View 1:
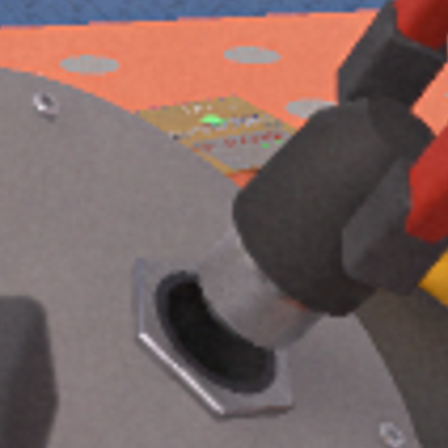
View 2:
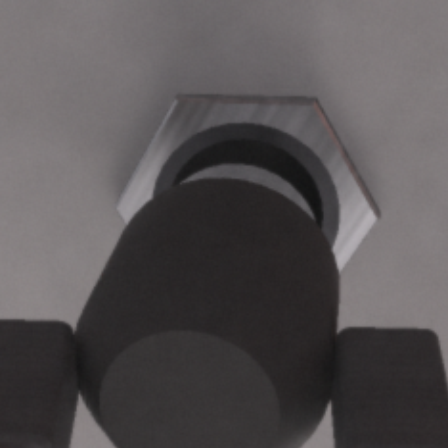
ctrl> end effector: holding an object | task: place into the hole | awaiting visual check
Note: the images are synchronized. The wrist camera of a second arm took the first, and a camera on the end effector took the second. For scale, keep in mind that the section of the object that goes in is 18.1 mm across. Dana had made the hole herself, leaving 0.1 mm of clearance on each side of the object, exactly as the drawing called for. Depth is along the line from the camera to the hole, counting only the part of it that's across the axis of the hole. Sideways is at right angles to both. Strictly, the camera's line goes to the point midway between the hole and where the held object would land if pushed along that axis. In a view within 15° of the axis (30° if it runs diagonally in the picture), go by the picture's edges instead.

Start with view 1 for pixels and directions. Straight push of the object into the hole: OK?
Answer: Yes. It's lined up and straight, so guide it straight in.
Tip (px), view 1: (238, 310)
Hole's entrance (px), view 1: (217, 331)
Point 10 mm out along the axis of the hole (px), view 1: (259, 290)
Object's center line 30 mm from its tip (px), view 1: (372, 176)
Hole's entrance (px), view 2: (244, 213)
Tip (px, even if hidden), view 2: (239, 231)
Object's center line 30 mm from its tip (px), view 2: (202, 363)
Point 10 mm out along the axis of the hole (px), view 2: (234, 248)
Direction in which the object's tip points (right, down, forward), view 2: [0.15, -0.41, 0.90]
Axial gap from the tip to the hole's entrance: 5 mm
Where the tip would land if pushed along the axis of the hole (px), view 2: (244, 214)
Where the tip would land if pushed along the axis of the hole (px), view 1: (216, 331)
